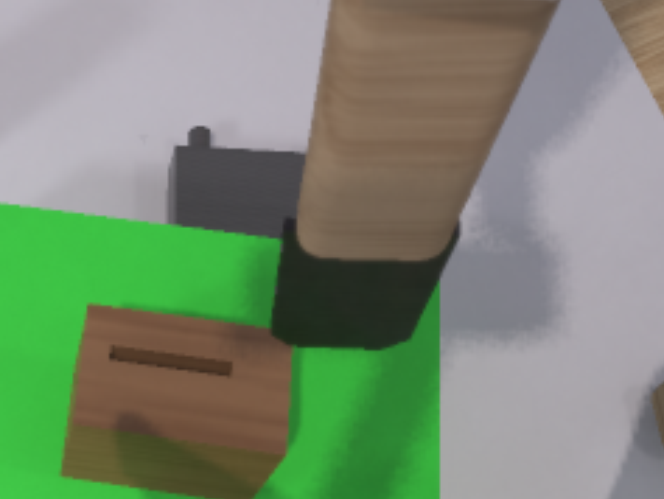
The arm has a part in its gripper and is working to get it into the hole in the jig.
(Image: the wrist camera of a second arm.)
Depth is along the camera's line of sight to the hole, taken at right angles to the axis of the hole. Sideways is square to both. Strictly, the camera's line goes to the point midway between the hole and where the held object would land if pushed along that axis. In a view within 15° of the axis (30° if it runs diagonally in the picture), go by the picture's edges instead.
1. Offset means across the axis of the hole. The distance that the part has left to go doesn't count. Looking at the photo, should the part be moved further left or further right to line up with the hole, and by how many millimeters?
Further left, 27 mm

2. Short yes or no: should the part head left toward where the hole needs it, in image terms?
Yes

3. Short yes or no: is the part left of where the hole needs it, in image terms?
No

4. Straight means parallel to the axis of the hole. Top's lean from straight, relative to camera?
11° toward the camera.

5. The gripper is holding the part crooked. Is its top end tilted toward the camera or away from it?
toward

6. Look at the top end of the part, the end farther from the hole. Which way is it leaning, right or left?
Left

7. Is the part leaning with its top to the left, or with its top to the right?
Top to the left

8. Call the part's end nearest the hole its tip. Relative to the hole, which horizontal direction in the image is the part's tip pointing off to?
Right
